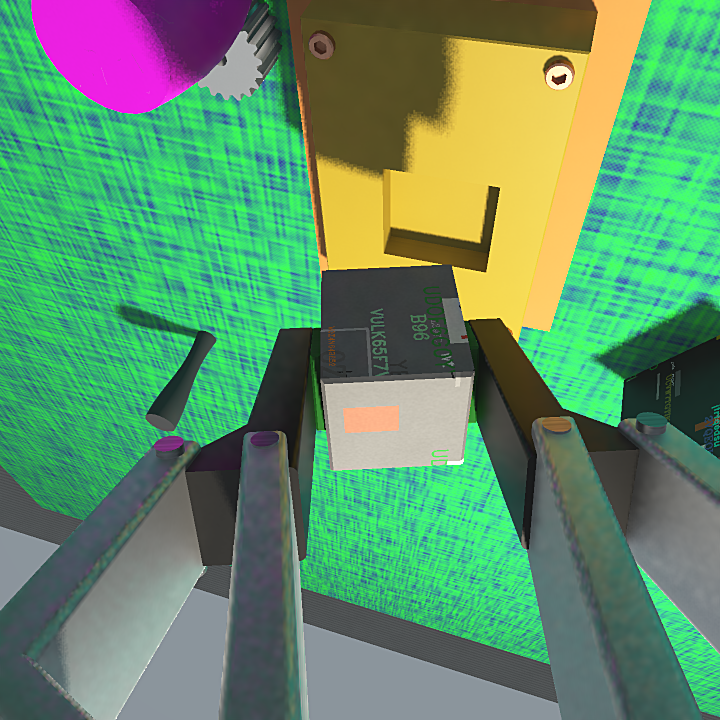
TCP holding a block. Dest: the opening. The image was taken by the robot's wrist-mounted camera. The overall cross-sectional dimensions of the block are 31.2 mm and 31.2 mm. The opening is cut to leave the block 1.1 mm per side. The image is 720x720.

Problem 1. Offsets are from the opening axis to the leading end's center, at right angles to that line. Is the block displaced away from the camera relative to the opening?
No

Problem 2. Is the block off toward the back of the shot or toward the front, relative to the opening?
Toward the front

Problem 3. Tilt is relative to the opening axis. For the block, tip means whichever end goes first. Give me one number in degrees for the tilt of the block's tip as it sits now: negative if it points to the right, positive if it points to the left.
+17°

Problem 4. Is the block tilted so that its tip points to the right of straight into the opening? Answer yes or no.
no

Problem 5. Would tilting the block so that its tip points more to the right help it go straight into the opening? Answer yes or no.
yes

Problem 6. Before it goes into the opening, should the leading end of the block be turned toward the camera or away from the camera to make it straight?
toward

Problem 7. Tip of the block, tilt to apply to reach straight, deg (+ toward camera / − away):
13°

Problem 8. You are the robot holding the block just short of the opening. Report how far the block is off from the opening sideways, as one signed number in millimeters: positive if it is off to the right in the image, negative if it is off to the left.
-4.9 mm

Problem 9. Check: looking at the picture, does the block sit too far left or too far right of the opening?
Too far left

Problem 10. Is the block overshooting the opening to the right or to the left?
left
